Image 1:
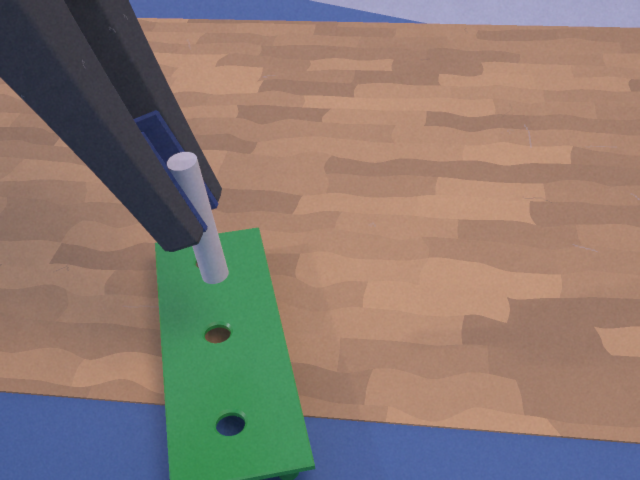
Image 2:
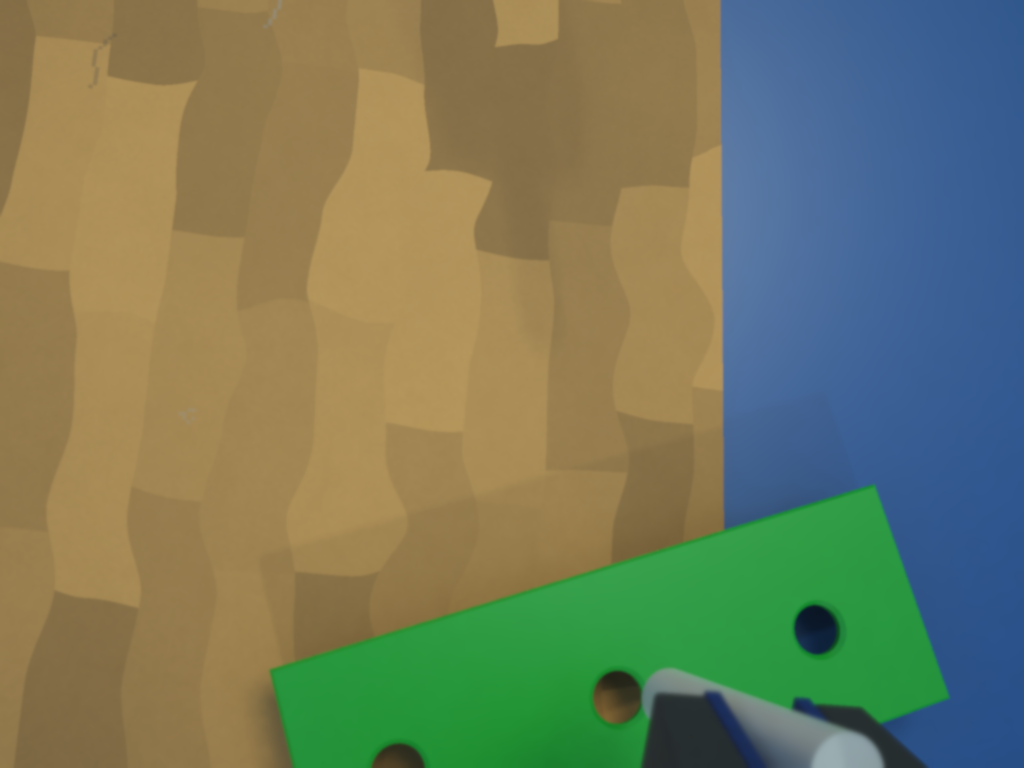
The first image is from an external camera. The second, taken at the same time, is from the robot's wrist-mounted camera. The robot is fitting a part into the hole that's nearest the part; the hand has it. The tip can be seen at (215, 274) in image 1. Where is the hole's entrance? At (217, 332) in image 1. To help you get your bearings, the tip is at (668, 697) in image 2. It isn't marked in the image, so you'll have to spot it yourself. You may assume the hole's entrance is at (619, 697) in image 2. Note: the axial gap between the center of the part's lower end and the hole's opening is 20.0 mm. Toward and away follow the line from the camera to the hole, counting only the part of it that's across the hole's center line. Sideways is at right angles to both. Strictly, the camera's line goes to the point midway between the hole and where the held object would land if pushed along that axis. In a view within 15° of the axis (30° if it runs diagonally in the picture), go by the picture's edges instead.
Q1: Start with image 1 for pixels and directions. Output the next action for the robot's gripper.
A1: Tilt the part's rear end 6° right and 4° away from the camera, pivoting on its tip. Move the part 1.7 mm left and 0.8 mm away from the camera. Then slide it straight in.
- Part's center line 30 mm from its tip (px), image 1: (187, 178)
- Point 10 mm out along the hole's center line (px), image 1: (212, 303)
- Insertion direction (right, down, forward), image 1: [0.04, 0.79, 0.62]
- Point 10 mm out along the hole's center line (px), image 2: (641, 705)
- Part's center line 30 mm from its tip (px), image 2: (814, 760)
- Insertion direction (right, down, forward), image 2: [-0.16, 0.21, 0.96]
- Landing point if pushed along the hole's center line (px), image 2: (621, 683)
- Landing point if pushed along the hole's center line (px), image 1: (224, 333)
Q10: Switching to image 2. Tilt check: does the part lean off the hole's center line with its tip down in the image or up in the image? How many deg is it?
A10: Up, 2°
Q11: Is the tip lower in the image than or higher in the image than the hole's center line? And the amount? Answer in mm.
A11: Higher, 1.8 mm
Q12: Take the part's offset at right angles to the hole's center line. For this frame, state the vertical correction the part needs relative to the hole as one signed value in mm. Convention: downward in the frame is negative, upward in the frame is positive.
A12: -1.8 mm
